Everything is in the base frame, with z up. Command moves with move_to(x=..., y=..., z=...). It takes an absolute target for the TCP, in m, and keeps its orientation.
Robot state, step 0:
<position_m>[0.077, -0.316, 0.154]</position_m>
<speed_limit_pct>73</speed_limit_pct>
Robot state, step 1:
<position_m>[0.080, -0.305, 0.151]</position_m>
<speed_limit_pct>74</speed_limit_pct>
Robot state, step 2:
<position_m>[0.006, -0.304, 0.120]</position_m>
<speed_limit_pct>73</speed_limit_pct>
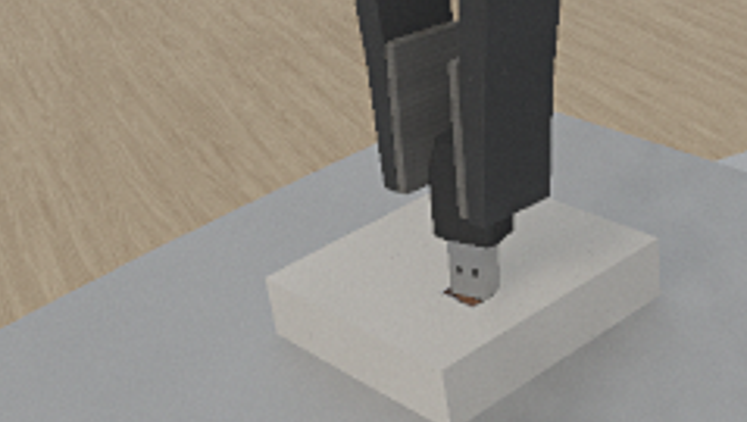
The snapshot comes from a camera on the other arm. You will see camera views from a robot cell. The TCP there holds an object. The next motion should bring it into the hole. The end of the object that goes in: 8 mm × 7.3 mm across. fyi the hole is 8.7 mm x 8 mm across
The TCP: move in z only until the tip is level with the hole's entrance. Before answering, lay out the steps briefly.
Now at [0.006, -0.304, 0.120]
Move by [0.000, 0.000, -0.001]
x: 0.006 + 0.000 = 0.006
y: -0.304 + 0.000 = -0.304
z: 0.120 - 0.001 = 0.119
Final answer: move_to(x=0.006, y=-0.304, z=0.119)
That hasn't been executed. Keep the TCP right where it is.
move_to(x=0.006, y=-0.304, z=0.120)
